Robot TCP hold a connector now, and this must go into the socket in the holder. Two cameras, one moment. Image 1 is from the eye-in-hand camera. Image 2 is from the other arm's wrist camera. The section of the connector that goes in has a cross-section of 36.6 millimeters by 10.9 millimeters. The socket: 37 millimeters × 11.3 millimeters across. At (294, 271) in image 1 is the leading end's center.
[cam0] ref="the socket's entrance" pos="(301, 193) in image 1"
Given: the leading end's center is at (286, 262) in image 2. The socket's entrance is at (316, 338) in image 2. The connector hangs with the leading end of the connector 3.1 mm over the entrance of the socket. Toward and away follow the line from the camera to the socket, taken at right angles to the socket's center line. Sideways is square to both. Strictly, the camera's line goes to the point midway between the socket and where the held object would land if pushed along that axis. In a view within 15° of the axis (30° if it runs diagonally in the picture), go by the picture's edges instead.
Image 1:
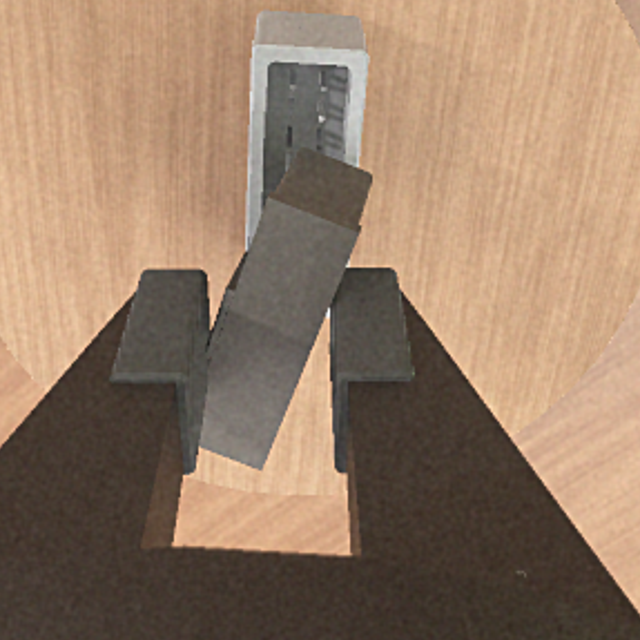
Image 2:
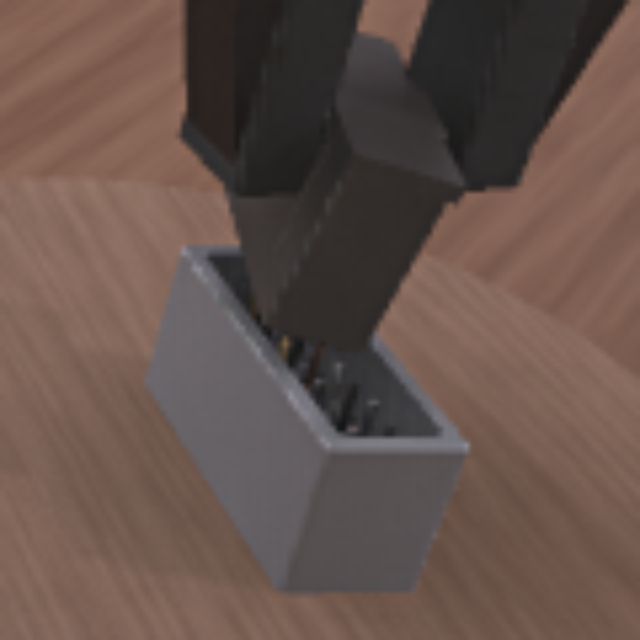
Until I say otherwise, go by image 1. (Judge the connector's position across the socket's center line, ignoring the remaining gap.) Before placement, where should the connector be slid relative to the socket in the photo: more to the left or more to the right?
It should be slid more to the right.
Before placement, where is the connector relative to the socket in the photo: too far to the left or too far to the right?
It's too far to the left.
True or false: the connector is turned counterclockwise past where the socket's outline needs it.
False
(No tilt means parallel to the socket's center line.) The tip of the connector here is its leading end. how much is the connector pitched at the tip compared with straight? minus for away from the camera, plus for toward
-2°
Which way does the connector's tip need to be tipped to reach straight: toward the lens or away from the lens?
Toward the lens, by 2°.
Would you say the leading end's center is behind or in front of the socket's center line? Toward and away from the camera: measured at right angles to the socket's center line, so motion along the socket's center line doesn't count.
Behind
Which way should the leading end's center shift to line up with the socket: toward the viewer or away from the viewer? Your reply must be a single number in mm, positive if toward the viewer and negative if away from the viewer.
11
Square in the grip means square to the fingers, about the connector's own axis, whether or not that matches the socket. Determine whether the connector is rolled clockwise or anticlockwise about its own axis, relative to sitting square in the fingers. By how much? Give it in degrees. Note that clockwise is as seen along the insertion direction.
Clockwise, 19°
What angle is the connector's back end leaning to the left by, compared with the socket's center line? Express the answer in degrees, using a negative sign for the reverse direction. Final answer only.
10
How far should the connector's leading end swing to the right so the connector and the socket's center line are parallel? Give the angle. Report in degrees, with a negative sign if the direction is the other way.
-10
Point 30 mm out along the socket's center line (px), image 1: (301, 301)
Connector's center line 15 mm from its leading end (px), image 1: (273, 322)
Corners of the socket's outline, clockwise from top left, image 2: (202, 252), (296, 253), (446, 436), (339, 436)
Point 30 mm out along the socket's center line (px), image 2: (401, 79)
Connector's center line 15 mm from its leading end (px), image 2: (349, 143)
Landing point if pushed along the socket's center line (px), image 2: (278, 287)
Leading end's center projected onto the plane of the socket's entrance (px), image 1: (295, 261)
